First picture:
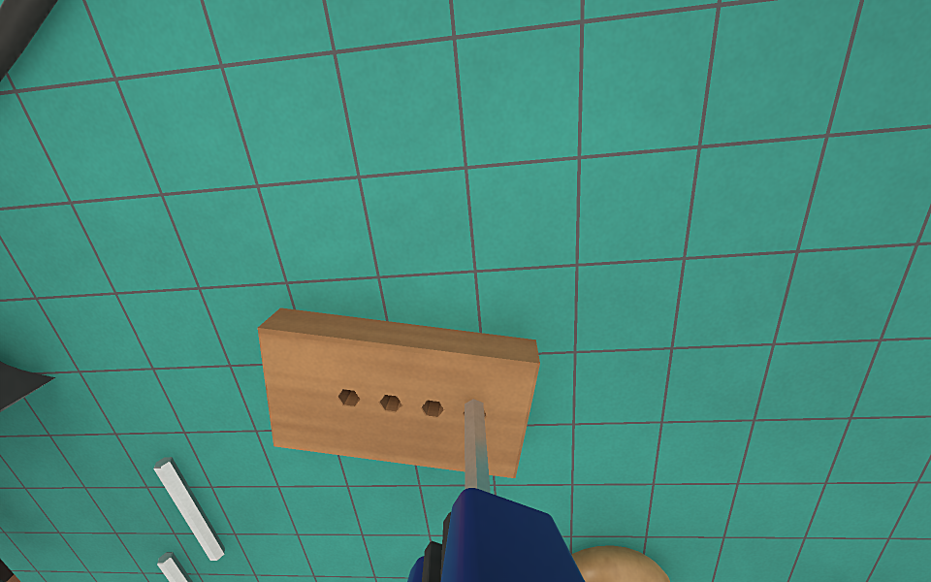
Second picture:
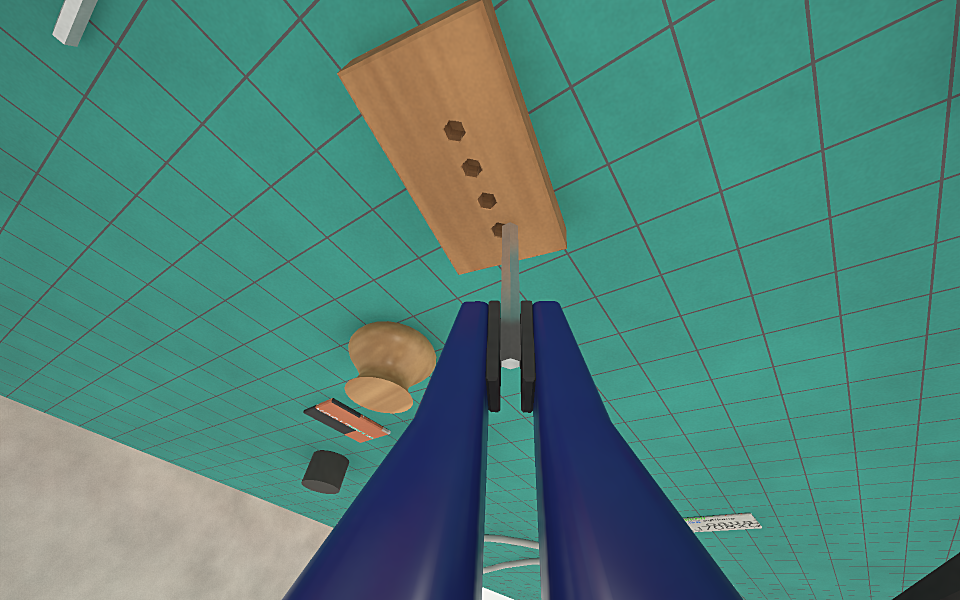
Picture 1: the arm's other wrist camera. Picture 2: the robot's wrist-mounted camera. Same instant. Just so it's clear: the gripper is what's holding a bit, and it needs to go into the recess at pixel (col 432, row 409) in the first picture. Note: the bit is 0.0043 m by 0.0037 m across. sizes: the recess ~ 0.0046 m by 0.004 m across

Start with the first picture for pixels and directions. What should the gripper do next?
Swing the bit's back end 4° left and 3° to the far side, pivoting on its tip. Turn it 20° counterclockwise, as seen from its back end. Move the bit 8.0 mm left and 3.0 mm to the far side. Then push it straight in.
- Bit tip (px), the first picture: (474, 407)
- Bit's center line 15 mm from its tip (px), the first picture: (476, 467)
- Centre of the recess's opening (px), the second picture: (487, 201)
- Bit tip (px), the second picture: (510, 228)
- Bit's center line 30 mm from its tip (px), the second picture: (510, 330)
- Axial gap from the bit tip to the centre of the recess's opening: 0.9 mm
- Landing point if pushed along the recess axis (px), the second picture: (510, 226)
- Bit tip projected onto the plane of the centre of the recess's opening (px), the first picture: (474, 403)
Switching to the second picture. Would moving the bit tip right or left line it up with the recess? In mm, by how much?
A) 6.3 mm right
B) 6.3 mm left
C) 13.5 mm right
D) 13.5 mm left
B
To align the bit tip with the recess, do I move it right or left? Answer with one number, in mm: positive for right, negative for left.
-6.3
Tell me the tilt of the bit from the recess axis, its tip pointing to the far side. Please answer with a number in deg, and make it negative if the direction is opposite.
-3
